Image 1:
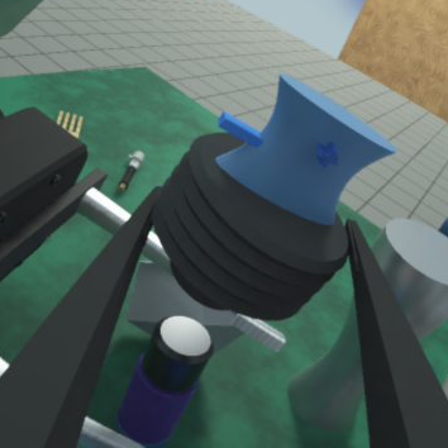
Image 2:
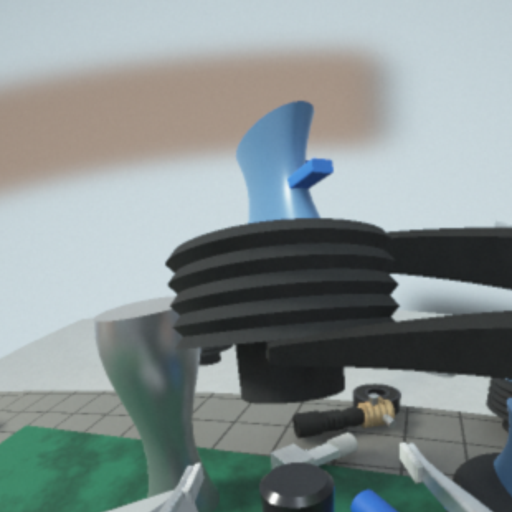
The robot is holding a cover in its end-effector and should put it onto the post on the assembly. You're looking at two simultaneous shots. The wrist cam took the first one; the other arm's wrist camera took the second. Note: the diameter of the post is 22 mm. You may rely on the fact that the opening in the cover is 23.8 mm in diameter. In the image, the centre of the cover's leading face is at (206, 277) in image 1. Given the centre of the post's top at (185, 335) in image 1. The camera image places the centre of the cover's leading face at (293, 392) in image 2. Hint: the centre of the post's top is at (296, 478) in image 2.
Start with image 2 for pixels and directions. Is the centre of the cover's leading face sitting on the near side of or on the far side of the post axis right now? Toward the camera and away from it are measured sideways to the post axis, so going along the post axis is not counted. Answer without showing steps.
Near side
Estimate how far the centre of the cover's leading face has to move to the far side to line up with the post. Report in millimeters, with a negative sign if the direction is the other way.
+1.9
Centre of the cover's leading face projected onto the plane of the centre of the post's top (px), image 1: (180, 333)
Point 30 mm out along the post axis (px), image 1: (214, 274)
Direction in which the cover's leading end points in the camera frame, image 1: [-0.58, 0.74, 0.34]
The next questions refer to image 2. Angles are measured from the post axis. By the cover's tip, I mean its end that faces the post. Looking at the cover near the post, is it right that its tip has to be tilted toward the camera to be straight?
No
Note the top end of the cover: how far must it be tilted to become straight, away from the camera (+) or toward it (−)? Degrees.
-12.3°
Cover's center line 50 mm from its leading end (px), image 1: (303, 161)
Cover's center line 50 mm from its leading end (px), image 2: (275, 197)
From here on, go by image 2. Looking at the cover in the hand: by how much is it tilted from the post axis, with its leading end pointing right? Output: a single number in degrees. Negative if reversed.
+2.4
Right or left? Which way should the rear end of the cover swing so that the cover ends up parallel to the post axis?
Right
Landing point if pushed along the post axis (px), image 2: (298, 482)
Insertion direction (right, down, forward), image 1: [-0.39, 0.84, 0.38]
